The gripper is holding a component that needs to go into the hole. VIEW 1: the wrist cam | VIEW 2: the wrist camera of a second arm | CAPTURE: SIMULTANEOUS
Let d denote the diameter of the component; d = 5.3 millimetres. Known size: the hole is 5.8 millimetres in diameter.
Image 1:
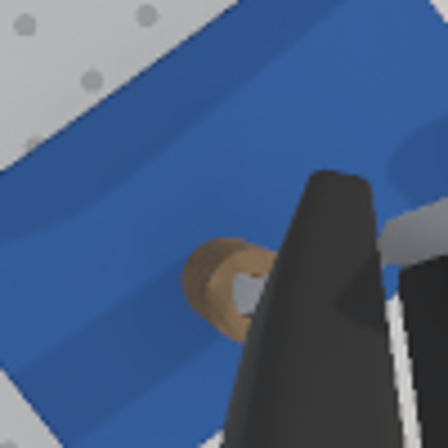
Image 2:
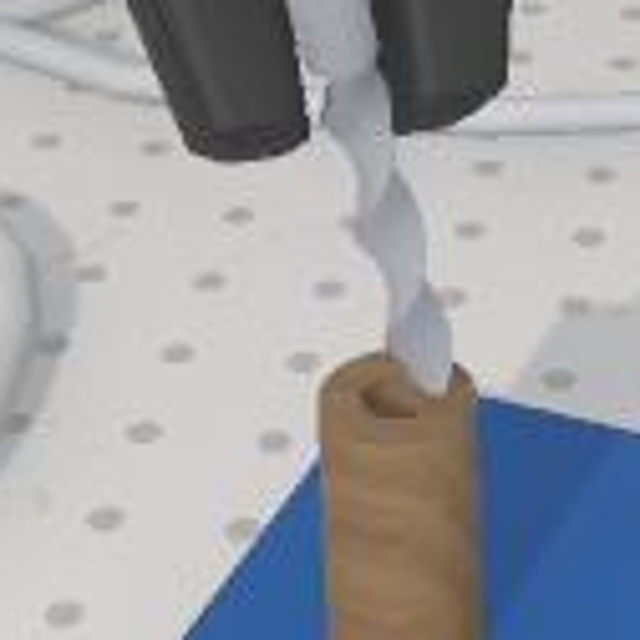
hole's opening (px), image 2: (397, 396)
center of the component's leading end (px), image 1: (241, 293)
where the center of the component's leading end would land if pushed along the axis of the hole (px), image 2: (426, 391)
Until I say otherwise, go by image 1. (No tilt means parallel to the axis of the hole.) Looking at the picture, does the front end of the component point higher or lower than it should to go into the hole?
lower
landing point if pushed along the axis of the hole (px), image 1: (238, 291)
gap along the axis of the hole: 1.9 mm
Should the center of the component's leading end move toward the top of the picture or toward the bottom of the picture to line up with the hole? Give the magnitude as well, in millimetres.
down, 0.7 mm
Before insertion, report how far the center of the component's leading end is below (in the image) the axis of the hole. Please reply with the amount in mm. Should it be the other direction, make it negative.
-0.7
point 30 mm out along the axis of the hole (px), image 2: (385, 61)
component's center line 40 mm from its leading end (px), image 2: (336, 36)
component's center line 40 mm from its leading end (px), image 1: (409, 238)
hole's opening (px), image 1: (256, 297)
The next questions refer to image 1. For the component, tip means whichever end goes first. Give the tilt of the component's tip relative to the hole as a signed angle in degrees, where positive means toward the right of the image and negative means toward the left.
-16°
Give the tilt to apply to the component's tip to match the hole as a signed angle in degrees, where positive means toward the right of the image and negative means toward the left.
+16°
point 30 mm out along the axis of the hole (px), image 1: (307, 325)
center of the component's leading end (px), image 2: (426, 371)
